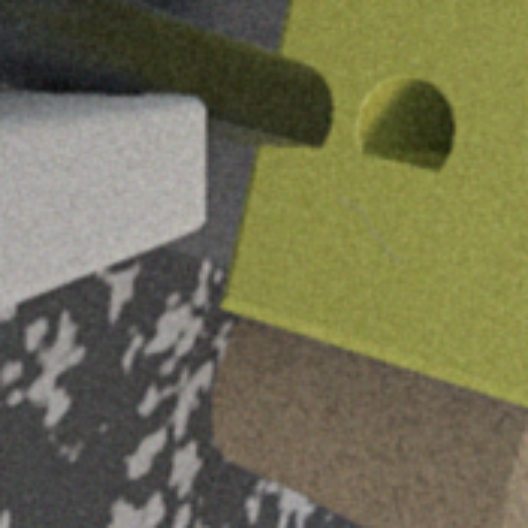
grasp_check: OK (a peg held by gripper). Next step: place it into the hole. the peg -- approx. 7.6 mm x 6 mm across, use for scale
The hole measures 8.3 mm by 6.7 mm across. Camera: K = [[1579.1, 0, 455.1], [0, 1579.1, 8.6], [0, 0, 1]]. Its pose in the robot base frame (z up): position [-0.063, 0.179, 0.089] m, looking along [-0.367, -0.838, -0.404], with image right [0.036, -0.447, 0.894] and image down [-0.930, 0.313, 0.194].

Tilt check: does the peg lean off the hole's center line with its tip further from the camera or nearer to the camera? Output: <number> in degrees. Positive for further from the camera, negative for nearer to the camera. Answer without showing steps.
-2.5
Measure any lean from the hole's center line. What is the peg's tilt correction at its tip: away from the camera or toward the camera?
The tip needs 2.5° away from the camera.
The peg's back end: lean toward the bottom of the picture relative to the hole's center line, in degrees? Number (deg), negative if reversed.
-7.1
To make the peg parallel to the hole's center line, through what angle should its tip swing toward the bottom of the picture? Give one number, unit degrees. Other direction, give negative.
-7.1
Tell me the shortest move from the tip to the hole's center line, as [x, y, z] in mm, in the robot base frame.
[-0.4, 0.2, 0.5]
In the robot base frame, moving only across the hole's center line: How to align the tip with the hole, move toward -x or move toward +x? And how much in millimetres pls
0.4 mm -x
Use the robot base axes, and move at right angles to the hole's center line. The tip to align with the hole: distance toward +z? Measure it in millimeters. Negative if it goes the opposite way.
0.5
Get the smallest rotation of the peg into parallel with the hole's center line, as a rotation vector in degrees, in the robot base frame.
[3, -2, 7]
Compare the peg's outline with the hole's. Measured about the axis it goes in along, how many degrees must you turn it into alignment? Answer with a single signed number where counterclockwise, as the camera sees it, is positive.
-11.3 degrees
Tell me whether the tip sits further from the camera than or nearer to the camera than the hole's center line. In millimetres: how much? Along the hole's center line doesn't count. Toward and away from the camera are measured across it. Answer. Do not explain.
0.5 mm further
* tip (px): (285, 115)
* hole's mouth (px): (405, 129)
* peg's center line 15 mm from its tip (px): (153, 76)
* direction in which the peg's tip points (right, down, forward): [0.42, 0.21, 0.88]
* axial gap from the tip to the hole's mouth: 18.4 mm
